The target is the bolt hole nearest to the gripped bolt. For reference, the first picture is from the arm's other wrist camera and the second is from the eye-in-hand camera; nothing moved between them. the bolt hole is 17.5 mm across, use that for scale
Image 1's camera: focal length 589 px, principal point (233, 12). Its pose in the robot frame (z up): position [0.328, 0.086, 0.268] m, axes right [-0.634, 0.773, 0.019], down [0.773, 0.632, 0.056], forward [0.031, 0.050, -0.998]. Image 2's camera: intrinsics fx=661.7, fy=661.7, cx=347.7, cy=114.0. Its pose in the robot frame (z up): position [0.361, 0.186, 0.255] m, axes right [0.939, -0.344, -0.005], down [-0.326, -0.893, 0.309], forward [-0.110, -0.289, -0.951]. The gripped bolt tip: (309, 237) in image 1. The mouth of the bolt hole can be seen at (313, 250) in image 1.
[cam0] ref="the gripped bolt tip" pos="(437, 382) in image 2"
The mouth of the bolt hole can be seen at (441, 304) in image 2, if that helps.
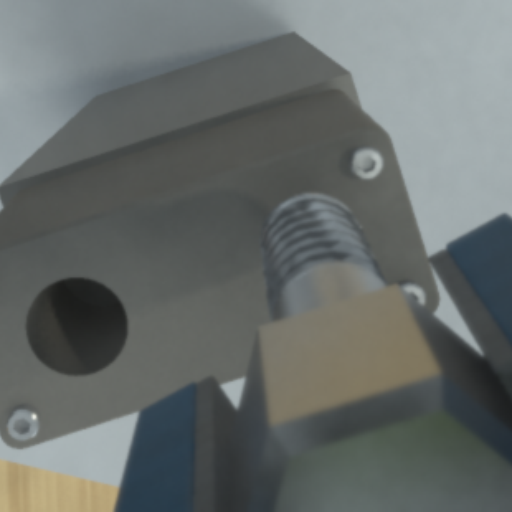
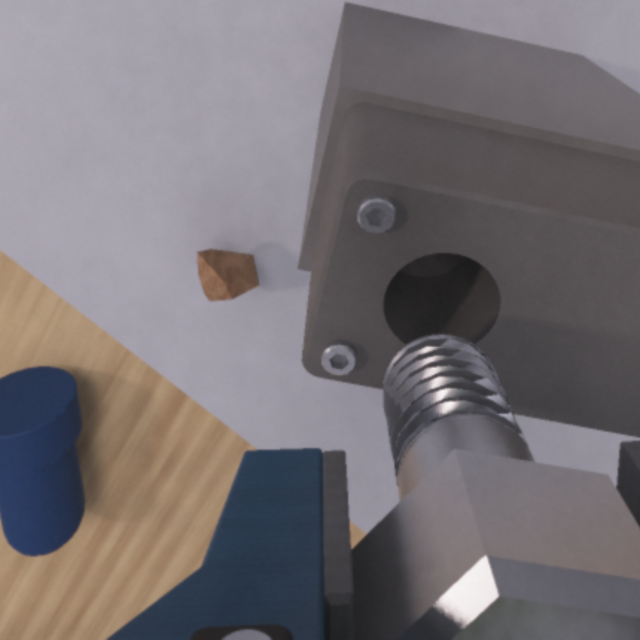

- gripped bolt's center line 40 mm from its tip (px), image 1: (386, 492)
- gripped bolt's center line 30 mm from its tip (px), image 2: (493, 569)
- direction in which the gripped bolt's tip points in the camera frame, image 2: [-0.04, -0.19, 0.98]
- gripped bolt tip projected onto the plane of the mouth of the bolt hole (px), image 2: (430, 341)
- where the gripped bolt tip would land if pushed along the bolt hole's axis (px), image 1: (301, 214)
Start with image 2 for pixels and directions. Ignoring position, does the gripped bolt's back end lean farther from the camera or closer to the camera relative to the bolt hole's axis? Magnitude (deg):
closer, 7°
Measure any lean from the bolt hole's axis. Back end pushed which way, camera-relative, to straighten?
Away from the camera.
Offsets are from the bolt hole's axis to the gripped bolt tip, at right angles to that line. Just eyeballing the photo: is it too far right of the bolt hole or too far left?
It's too far left.
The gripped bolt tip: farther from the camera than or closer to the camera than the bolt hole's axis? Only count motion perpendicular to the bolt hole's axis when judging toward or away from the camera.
farther
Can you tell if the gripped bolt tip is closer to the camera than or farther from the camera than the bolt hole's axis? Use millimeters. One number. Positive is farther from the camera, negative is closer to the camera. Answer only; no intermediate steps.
6.0
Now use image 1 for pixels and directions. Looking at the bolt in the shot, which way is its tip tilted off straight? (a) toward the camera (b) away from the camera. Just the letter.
a
